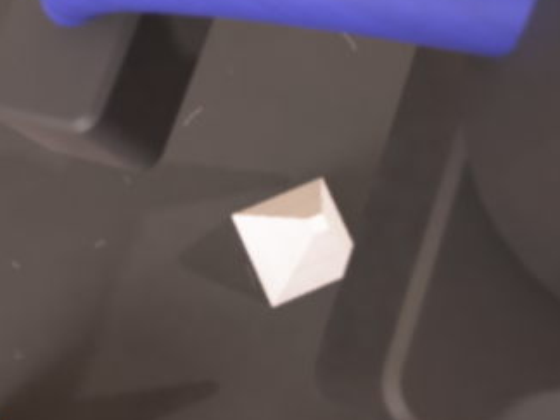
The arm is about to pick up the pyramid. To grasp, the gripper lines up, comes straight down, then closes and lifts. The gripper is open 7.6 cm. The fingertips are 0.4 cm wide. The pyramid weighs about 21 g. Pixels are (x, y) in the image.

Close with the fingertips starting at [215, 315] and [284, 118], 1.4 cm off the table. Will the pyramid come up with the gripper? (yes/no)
no
